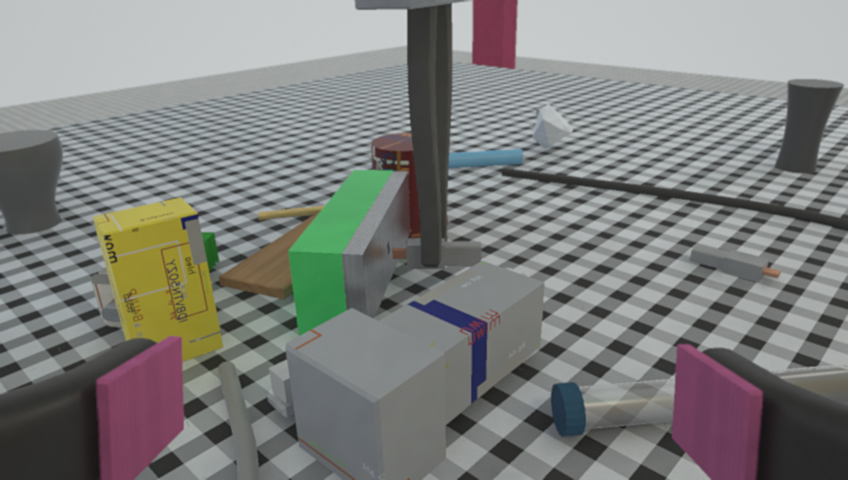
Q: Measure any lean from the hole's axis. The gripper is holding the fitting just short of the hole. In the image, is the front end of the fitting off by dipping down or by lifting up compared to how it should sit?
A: down

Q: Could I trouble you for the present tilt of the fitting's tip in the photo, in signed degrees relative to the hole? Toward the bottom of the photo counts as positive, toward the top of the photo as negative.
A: +2°

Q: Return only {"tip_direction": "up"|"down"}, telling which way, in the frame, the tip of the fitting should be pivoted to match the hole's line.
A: {"tip_direction": "up"}

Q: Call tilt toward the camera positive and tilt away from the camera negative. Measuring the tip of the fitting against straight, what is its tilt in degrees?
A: +5°

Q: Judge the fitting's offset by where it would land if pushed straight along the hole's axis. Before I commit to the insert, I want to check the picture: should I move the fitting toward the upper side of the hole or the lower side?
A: Move it toward the upper side in the picture.
